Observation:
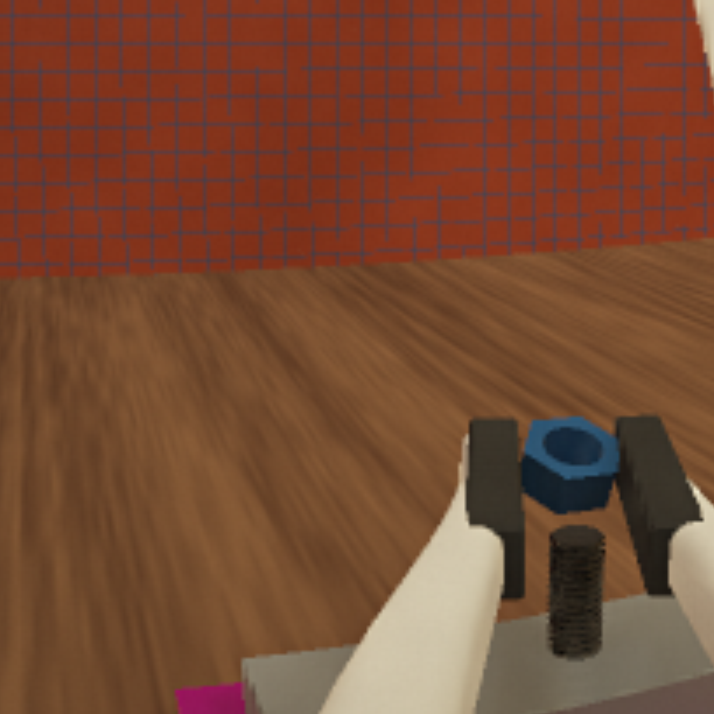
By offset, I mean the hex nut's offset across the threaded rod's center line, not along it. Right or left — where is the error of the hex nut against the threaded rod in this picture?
Left

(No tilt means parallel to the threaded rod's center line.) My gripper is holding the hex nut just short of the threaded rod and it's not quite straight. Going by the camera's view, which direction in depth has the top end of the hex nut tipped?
Toward the camera

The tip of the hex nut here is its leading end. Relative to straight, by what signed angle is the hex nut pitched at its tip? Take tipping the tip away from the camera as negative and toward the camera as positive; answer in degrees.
-18°

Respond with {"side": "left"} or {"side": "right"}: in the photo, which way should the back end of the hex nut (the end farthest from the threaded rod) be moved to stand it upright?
{"side": "left"}

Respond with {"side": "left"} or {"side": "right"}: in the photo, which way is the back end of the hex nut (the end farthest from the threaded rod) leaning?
{"side": "right"}
